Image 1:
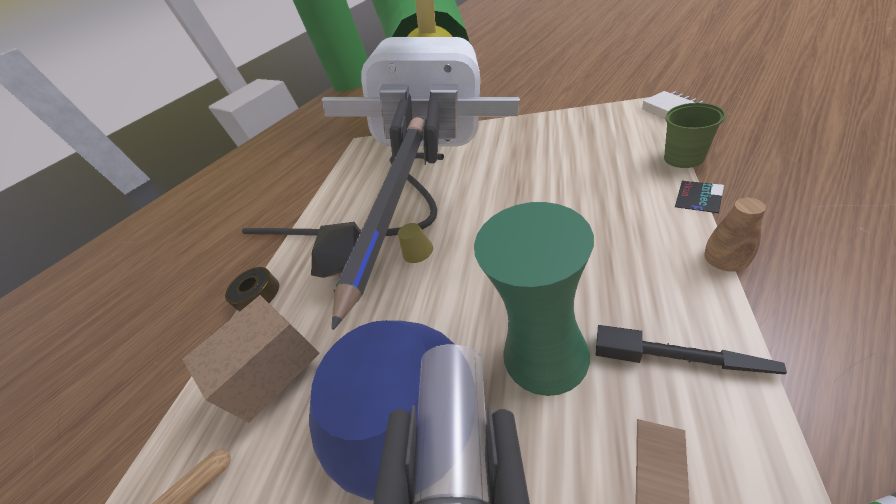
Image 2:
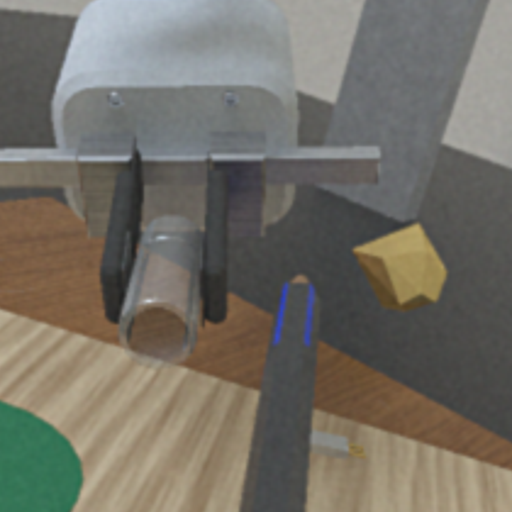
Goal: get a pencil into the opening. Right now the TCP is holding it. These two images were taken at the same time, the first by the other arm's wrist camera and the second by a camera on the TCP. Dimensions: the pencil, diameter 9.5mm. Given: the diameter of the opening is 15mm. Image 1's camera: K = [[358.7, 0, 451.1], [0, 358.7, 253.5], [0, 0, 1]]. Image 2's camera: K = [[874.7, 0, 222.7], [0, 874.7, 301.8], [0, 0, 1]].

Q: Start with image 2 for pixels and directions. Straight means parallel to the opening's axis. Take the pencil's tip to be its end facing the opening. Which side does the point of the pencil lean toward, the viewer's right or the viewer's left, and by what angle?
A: The viewer's right, 7°
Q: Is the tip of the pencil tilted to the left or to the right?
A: The tip is tilted to the right.
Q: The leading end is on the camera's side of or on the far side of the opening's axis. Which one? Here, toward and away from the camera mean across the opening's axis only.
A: camera's side
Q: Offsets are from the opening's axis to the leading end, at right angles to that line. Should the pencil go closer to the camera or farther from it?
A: Farther
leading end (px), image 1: (332, 328)
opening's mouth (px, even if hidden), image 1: (451, 360)
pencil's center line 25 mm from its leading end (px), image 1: (359, 266)
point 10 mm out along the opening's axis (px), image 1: (451, 333)
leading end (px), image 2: (301, 275)
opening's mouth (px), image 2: (157, 335)
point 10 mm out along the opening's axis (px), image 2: (153, 356)
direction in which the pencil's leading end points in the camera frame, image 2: [0.13, -0.43, 0.89]
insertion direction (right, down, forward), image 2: [0.01, -0.44, 0.90]
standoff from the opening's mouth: 0.0007 m
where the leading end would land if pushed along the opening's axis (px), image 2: (301, 273)
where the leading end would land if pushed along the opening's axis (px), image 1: (332, 330)
